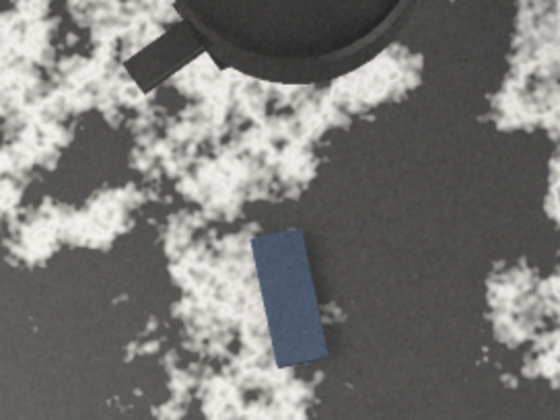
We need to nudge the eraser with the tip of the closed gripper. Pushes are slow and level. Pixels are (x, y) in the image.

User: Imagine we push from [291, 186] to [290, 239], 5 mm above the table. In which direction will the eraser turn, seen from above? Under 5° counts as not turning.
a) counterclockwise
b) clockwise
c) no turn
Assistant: c

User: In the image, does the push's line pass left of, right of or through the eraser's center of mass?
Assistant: Through it

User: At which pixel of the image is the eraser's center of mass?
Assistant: [289, 298]

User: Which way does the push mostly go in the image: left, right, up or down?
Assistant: down
